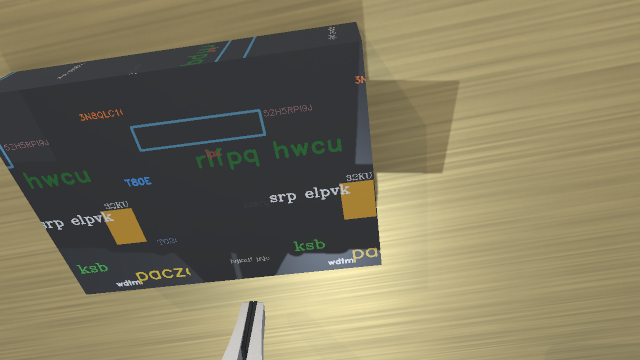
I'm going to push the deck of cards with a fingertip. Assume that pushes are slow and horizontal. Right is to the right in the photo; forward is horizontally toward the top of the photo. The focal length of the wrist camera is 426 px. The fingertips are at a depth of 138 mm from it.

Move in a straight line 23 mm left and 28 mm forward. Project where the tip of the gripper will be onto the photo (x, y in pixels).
(166, 240)

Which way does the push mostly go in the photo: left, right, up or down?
left

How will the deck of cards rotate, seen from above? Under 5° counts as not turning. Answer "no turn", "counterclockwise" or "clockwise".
clockwise
